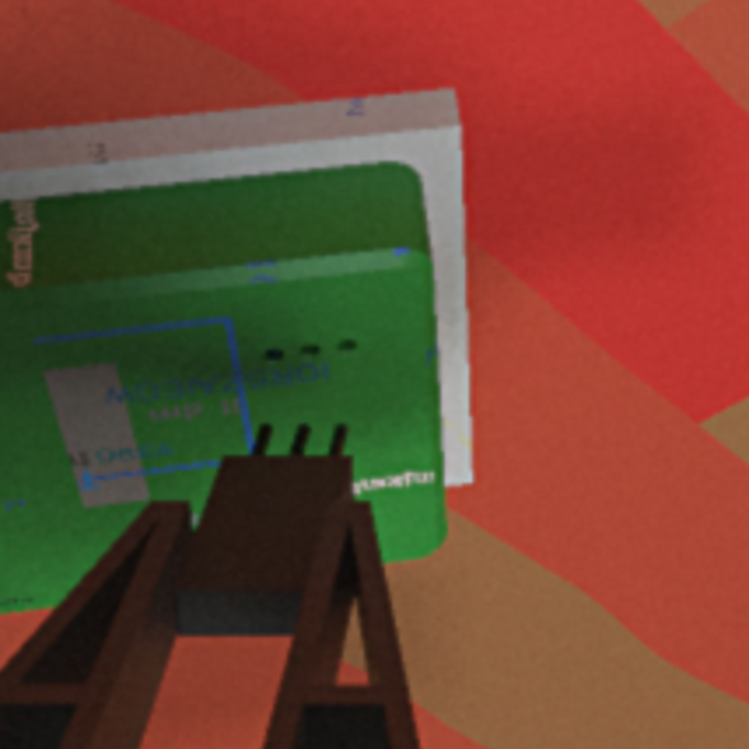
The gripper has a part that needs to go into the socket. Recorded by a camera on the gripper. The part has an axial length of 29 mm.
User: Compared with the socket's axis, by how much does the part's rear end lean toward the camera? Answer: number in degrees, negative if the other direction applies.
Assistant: 26
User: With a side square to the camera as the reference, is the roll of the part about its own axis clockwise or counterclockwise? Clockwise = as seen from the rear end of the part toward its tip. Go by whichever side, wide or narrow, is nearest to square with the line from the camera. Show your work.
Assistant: Across its tip, its midline runs from [259, 429] to [348, 429]
Square to the camera, that would run from [260, 417] to [346, 441]
So it's rolled about 18° counterclockwise
Answer: Counterclockwise
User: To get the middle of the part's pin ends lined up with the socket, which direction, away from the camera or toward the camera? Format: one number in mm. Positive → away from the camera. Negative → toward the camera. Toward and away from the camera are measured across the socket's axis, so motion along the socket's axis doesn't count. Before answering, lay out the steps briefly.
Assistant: Tip at [303, 429], socket at [310, 351]
Gap along the axis ≈ 8.5 mm
Pushed straight in, it lands at [298, 355]
Its miss has a component of 2.1 px away from the camera
Scale that way ≈ 6.17 px/mm
Offset = 2.1 / 6.17 = 0.3 mm
Answer: -0.3
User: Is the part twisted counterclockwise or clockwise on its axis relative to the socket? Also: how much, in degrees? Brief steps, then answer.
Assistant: Across its tip, its midline runs from [259, 429] to [348, 429]
Matched to the socket, that would run from [259, 429] to [348, 429]
So it's rolled about 0°
Answer: 0°
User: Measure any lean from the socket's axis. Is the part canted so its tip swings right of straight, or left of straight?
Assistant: Right
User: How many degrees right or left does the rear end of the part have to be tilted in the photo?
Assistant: 11° right.
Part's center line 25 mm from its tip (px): [255, 587]
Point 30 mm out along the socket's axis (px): [332, 637]
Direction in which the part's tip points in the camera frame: [0.00, -0.35, 0.94]
